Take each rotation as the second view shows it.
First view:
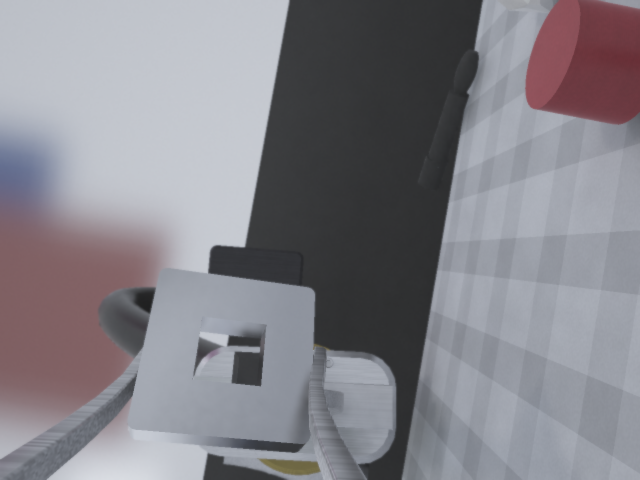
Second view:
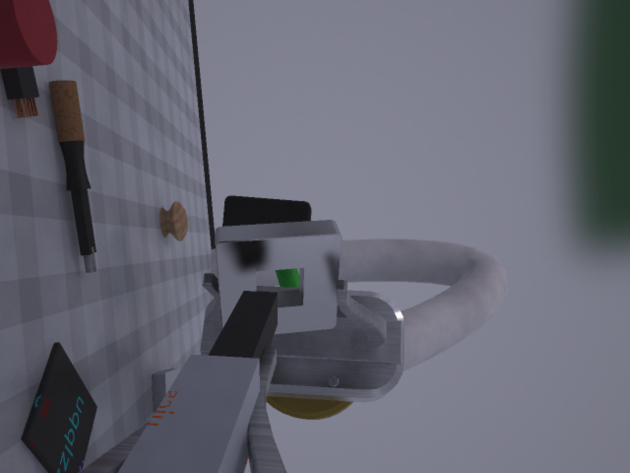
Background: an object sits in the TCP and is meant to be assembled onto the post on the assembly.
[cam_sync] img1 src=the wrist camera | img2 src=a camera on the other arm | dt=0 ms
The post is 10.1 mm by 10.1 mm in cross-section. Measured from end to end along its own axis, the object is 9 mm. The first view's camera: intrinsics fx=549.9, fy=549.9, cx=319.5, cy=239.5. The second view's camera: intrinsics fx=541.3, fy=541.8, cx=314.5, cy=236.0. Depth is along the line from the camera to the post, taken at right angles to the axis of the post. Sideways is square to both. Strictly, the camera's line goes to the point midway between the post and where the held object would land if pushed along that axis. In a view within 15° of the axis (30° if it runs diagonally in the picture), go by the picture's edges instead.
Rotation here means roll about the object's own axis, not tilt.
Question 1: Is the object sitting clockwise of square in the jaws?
yes
